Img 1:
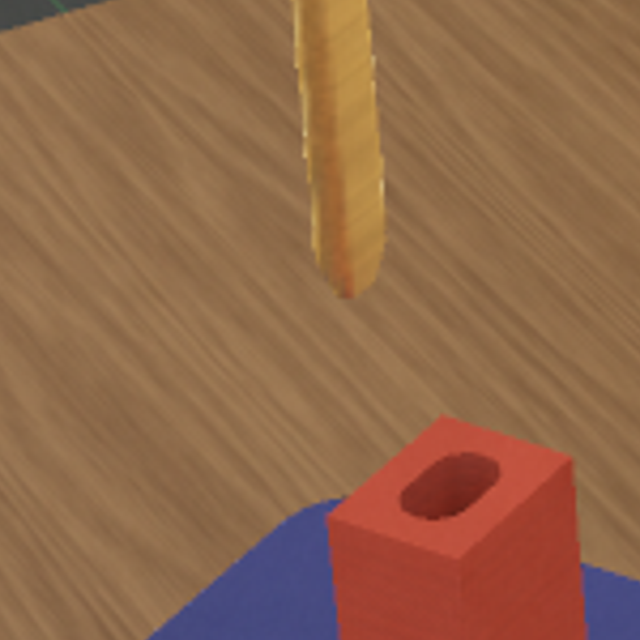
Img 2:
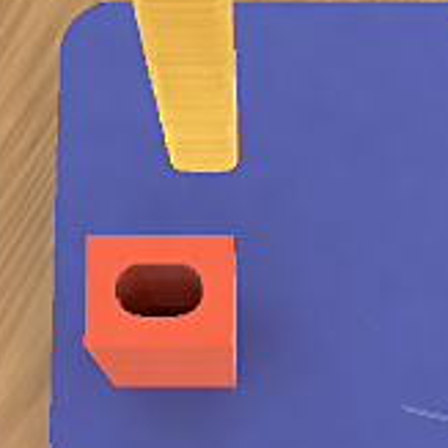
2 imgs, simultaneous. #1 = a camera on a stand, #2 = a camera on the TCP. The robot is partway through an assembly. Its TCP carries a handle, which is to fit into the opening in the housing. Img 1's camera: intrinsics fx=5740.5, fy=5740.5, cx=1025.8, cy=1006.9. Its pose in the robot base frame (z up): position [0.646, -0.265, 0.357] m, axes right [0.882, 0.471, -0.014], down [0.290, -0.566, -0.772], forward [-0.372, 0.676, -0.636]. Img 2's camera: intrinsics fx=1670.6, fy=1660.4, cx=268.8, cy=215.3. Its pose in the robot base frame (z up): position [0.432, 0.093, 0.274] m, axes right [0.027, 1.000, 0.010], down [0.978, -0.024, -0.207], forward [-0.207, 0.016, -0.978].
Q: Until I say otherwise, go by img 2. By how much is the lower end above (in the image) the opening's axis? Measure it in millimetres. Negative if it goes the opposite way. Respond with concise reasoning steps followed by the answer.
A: Lower end at (205, 162), opening at (159, 289)
Gap along the axis ≈ 13.7 mm
Pushed straight in, it lands at (208, 188)
Its miss has a component of 101.2 px up in the image
Scale that way ≈ 7.82 px/mm
Offset = 101.2 / 7.82 = 12.9 mm
Final answer: 12.9
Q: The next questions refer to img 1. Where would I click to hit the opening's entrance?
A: (450, 486)
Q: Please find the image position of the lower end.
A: (355, 285)
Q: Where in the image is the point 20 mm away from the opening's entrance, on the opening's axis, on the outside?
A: (432, 294)
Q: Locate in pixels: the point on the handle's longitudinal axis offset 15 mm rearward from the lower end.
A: (342, 139)
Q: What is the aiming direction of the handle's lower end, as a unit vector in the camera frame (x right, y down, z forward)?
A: [0.00, 0.76, 0.65]
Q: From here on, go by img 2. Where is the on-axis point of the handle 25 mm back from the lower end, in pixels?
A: (197, 109)
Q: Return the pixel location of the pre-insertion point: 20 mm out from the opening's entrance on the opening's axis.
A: (149, 260)
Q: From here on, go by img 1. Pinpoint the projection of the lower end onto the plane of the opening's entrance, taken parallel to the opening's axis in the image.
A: (368, 414)
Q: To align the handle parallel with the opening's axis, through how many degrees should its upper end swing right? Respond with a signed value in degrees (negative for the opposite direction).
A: -1
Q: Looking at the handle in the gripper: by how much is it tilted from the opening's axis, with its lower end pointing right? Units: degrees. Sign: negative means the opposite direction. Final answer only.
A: -1
